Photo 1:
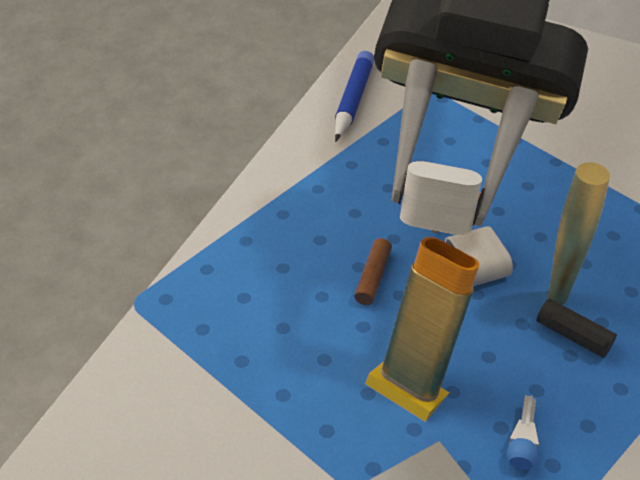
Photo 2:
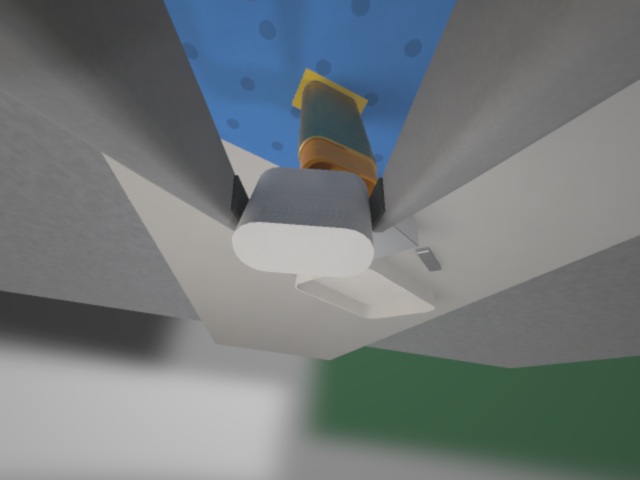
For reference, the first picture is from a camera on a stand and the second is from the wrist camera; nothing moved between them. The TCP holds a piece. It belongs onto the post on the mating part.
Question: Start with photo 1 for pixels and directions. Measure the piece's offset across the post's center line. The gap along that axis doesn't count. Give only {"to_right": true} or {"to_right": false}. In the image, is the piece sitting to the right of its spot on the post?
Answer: {"to_right": false}

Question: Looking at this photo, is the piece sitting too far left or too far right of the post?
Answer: It's sitting too far left.

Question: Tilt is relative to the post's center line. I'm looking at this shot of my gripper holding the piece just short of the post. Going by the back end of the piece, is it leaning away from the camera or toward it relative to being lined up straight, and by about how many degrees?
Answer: Away from the camera, 2.0°

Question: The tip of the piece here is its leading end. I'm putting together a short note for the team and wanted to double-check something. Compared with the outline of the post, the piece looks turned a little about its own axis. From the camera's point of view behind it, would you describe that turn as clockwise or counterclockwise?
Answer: Counterclockwise

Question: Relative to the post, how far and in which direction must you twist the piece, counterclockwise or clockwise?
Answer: Twist it 23.1° clockwise.

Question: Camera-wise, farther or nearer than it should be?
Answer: Farther

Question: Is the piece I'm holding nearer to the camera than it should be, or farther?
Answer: It's farther than it should be.

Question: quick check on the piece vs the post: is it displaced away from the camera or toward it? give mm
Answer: away from the camera, 4.8 mm

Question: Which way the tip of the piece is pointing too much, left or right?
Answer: It points too much to the right.
